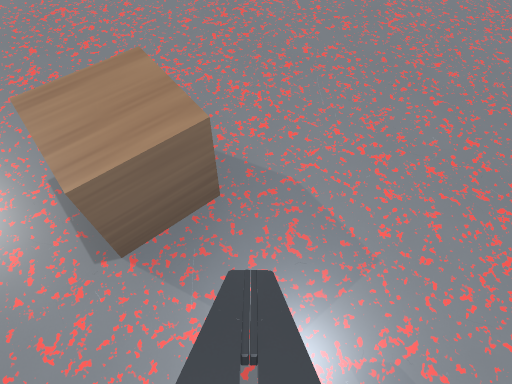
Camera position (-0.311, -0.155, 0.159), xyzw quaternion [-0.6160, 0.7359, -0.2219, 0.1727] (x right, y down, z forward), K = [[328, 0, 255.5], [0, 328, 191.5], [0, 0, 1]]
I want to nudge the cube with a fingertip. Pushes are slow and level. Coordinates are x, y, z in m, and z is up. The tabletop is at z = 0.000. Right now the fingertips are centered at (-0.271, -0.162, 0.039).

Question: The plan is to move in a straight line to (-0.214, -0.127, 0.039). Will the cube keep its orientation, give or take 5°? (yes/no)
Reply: yes
